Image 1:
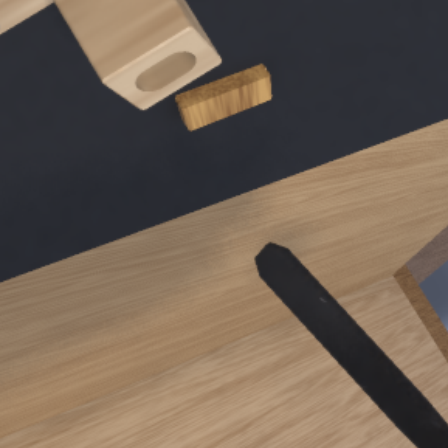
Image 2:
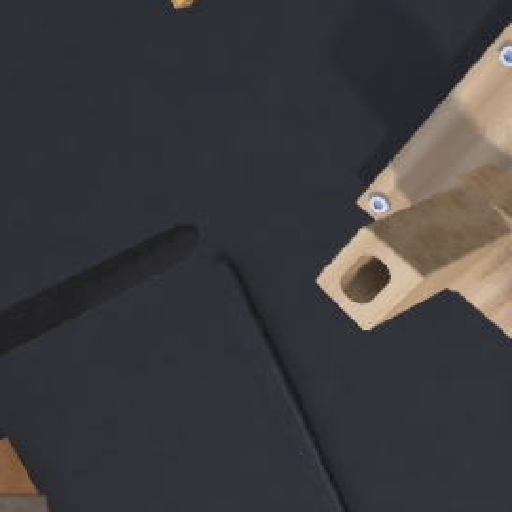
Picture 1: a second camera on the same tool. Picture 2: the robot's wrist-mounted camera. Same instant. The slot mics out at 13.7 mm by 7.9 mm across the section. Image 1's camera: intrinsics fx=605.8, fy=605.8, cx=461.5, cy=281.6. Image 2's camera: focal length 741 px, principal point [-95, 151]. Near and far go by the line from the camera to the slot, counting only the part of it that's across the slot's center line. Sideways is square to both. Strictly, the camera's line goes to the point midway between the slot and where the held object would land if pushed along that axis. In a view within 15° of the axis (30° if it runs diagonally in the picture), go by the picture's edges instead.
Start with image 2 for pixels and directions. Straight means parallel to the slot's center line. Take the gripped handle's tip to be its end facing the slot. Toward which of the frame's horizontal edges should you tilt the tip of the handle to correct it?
Toward the bottom edge
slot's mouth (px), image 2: [364, 279]
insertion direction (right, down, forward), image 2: [0.88, -0.23, 0.42]
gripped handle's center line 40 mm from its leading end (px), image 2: [38, 314]
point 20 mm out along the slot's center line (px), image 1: [213, 148]
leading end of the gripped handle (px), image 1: [263, 250]
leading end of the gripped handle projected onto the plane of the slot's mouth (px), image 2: [306, 192]
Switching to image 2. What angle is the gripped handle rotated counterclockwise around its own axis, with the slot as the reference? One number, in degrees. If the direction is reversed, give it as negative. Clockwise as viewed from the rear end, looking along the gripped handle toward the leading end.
17.4
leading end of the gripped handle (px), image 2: [194, 235]
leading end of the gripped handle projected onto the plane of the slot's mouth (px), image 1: [187, 125]
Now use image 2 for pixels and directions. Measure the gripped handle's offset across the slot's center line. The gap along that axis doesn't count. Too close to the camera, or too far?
Too far.
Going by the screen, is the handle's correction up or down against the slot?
The correction is down on the screen.
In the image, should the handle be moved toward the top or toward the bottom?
Bottom
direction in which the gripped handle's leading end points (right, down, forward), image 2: [0.89, -0.36, 0.28]
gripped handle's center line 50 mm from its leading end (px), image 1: [404, 404]
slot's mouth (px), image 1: [166, 71]
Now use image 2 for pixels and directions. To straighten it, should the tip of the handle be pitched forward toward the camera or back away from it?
The tip should be pitched back away from the camera.
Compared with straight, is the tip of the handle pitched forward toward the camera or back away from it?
The tip is pitched forward toward the camera.
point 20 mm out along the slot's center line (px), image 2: [307, 307]
